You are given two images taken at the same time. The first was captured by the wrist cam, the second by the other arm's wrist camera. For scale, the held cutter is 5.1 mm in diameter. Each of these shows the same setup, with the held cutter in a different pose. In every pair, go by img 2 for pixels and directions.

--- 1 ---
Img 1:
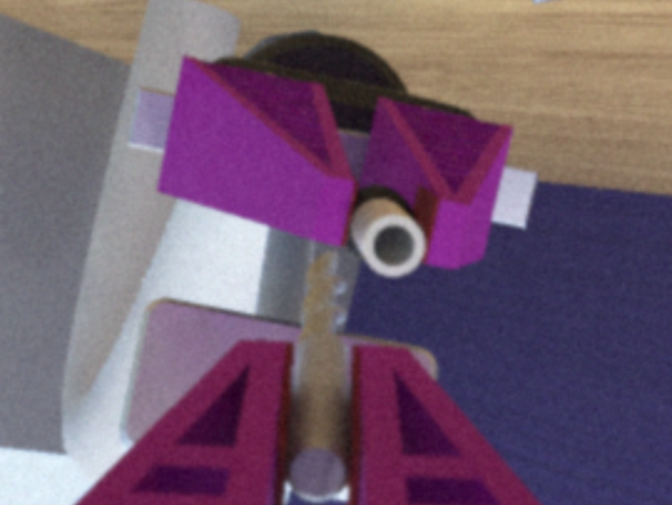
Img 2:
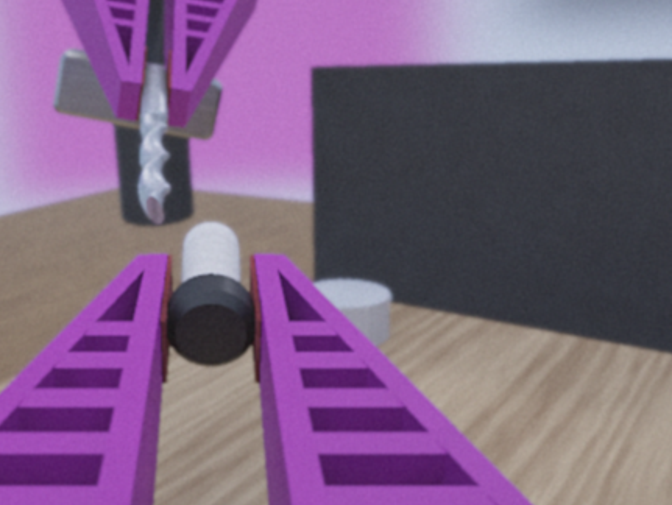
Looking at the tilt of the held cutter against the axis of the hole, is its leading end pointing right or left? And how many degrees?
right, 4.1°

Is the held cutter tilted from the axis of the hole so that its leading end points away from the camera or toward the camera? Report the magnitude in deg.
away, 4.2°
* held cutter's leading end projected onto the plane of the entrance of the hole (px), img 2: [152, 223]

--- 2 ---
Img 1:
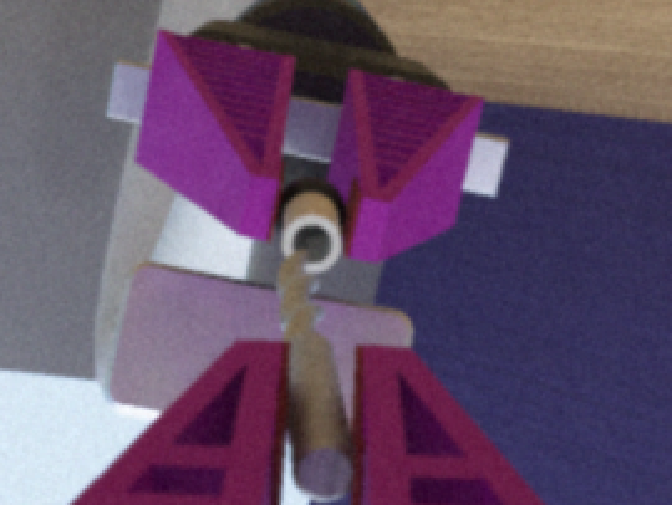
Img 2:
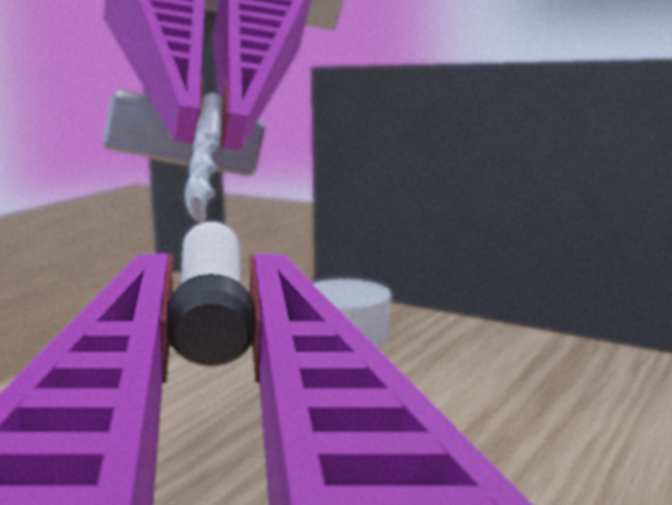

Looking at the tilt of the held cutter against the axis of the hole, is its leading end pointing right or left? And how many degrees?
left, 2.1°

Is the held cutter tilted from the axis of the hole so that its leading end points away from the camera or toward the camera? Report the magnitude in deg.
toward, 0.3°
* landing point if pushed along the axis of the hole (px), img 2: [196, 243]
